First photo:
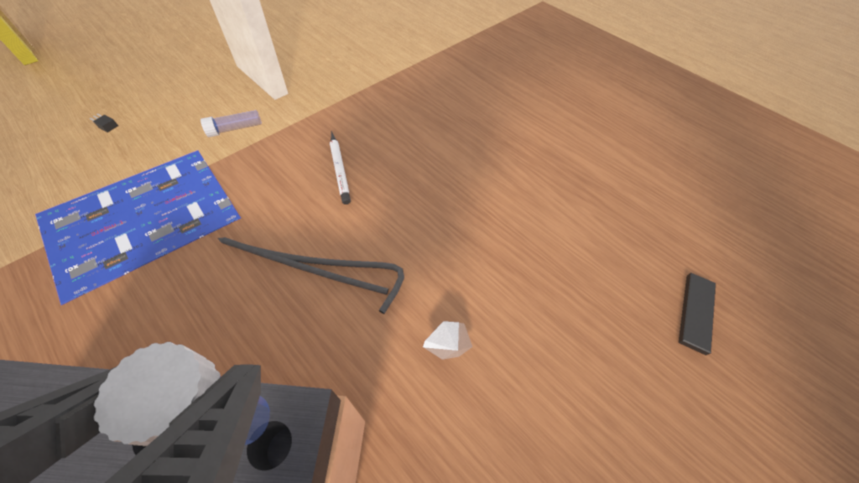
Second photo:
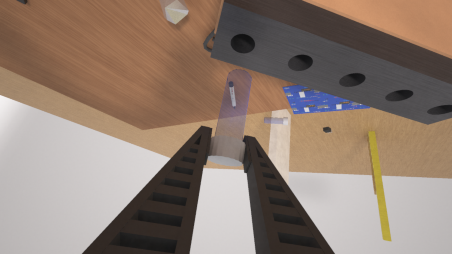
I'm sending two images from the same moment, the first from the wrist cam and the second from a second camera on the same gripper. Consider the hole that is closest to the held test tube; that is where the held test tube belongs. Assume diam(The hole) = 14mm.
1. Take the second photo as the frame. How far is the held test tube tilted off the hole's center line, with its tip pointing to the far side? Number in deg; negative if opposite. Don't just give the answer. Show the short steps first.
If it were straight, the held test tube would be seen about 52° from end-on
It's seen about 51° from end-on
Its tail end leans 52 - 51 = 1° to the near side, so its tip points to the far side
So: 1

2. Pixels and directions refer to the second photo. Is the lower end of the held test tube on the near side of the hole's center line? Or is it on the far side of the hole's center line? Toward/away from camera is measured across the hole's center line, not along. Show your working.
The second photo: tip at (239, 76), hole at (242, 44)
The first photo: tip at (246, 419), hole at (269, 445)
Let g be the gap along the axis, d the offset away from the second photo's camera, and s the offset to the right in the second photo
s ≈ 1.5 mm
In the second photo it looks 16.5 mm out along the axis: 0.69 g + 0.72 d - 0.01 s = 16.5
In the first photo it looks -4.8 mm across the axis (down is positive): -0.95 d + 0.3 s = -4.8
Solving: g = 18.2 mm, d = 5.5 mm
So: far side
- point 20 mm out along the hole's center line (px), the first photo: (246, 439)
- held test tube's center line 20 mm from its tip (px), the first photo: (216, 410)
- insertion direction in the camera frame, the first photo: [-0.06, 0.55, 0.83]
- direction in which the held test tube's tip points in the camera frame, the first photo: [-0.07, 0.54, 0.84]
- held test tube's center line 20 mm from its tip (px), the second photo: (234, 107)
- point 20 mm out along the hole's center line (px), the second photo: (237, 72)
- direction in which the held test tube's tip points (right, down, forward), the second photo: [0.17, -0.90, 0.41]
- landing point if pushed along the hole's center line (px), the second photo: (244, 51)
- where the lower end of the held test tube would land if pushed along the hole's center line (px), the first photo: (266, 426)

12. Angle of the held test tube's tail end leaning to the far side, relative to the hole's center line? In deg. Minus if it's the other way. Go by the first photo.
-1

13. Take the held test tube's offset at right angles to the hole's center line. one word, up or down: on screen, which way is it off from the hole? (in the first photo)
up
